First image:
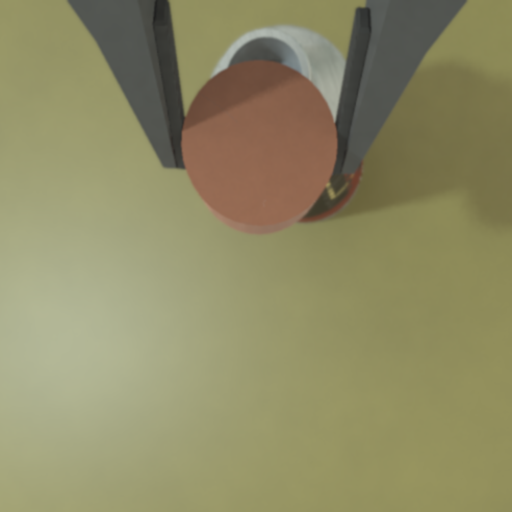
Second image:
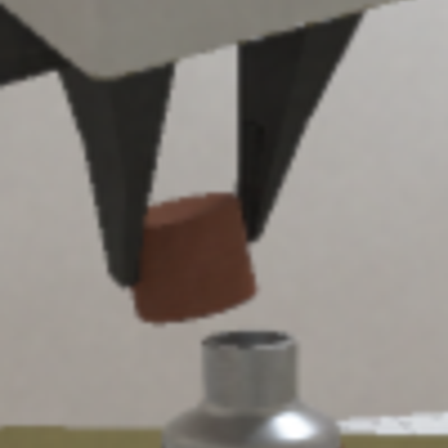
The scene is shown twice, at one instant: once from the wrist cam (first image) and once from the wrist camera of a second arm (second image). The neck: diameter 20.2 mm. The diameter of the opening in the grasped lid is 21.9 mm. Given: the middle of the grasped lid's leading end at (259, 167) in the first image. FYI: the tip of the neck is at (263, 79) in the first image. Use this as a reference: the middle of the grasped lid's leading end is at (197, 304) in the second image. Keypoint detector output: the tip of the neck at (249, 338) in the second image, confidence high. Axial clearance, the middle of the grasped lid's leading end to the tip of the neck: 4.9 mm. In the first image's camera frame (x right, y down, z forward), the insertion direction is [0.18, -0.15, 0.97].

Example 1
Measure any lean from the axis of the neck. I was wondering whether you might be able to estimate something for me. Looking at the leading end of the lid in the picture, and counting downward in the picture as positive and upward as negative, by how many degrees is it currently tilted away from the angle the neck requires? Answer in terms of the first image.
-2.5°
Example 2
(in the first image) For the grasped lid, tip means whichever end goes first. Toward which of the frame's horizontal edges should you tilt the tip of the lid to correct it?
Toward the bottom edge
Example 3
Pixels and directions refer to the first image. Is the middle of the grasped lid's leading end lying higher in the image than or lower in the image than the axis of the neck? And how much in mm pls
lower, 18.9 mm
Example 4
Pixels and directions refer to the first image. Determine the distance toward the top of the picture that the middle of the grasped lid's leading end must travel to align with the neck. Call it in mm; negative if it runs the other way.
18.9
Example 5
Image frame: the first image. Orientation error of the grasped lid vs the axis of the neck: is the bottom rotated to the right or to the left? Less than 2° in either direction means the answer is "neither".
left
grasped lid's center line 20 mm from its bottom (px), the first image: (259, 146)
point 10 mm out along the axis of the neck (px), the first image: (253, 60)
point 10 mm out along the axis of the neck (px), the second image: (248, 291)
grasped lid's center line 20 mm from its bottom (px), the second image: (177, 215)
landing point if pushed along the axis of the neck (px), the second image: (198, 326)
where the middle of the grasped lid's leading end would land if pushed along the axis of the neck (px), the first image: (263, 172)
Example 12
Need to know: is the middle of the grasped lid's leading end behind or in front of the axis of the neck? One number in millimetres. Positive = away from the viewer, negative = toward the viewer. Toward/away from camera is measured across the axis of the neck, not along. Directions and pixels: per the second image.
15.5
